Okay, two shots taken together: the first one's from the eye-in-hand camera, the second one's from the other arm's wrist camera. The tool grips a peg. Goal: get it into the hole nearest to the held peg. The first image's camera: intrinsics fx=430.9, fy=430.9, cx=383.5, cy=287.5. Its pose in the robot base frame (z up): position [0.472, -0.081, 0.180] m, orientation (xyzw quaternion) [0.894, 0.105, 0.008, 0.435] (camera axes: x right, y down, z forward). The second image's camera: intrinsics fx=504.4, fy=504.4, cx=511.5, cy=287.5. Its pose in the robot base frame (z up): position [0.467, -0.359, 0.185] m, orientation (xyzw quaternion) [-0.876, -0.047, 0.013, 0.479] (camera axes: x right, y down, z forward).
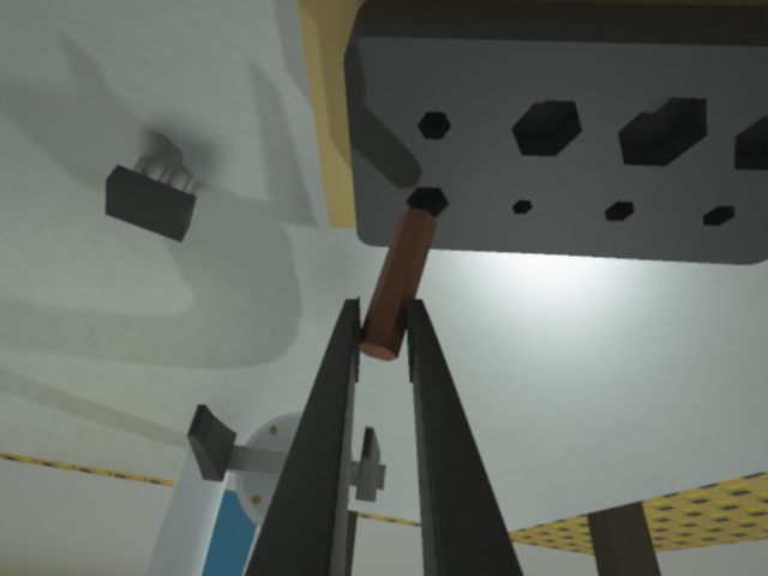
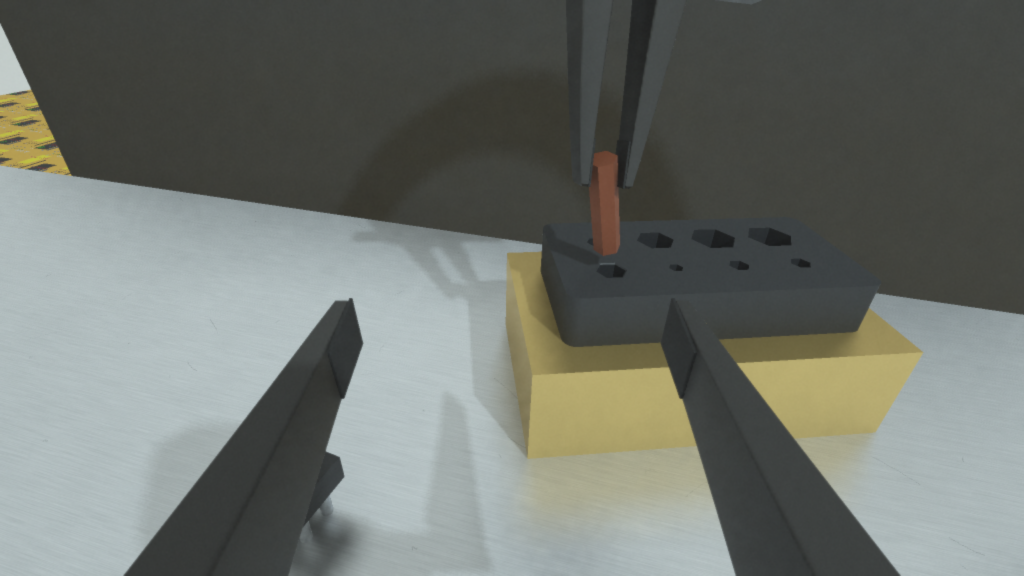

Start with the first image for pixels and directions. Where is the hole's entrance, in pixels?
(427, 203)

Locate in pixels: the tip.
(418, 219)

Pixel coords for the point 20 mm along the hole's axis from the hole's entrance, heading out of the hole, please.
(426, 249)

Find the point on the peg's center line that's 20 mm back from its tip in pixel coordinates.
(400, 276)

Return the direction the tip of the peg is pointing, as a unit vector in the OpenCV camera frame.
[0.28, -0.85, 0.45]

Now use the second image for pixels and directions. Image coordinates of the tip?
(606, 247)

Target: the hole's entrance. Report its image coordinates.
(611, 270)

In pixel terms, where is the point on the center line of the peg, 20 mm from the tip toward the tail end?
(604, 208)

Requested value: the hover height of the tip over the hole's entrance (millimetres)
10

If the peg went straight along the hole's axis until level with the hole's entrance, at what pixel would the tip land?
(603, 267)

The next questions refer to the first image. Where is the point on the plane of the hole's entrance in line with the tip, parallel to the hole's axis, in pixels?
(419, 197)

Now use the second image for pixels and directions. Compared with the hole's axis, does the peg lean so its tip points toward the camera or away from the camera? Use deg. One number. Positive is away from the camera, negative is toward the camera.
13.8

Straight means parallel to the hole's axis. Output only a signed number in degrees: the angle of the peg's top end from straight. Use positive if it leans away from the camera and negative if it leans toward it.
-13.8

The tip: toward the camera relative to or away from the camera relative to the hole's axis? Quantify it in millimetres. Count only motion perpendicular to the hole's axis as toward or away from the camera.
1 mm away

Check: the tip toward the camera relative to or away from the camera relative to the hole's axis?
Away

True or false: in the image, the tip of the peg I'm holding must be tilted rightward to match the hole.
False
